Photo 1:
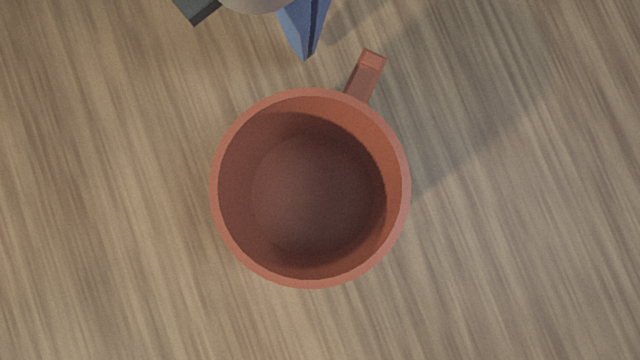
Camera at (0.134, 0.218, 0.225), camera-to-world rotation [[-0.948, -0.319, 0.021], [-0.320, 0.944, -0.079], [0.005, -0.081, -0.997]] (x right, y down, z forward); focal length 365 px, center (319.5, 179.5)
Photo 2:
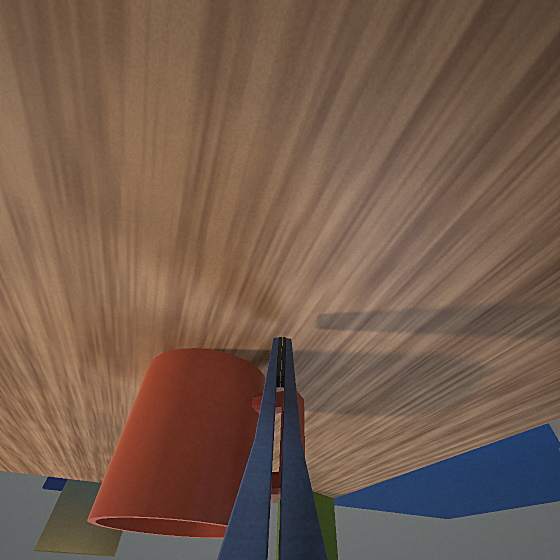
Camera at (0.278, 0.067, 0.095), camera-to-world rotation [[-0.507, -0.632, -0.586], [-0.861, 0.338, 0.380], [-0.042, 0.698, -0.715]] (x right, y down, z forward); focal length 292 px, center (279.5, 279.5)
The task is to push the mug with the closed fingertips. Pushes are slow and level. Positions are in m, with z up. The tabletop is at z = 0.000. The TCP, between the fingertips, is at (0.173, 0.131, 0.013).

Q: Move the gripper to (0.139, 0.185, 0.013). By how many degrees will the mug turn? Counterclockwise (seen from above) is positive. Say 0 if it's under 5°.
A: -10

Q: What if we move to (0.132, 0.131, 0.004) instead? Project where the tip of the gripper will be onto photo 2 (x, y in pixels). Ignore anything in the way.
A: (317, 364)

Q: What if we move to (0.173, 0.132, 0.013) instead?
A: (280, 344)

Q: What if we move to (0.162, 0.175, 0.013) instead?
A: (226, 373)

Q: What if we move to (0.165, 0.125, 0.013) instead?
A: (301, 348)

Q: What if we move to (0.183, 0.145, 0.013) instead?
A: (247, 340)

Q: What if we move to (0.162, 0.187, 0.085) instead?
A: (173, 539)

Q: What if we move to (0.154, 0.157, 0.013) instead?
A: (259, 372)
